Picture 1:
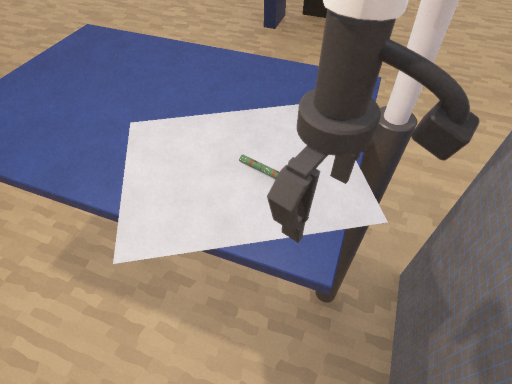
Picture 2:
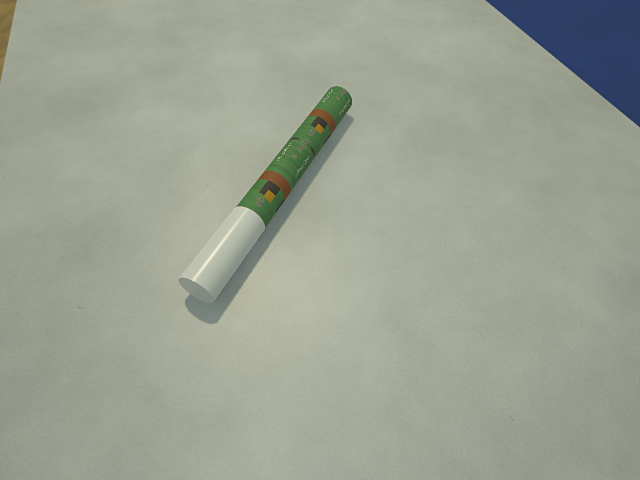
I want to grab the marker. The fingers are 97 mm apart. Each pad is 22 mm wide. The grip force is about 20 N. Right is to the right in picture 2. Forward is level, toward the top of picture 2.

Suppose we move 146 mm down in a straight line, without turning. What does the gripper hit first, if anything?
Nothing
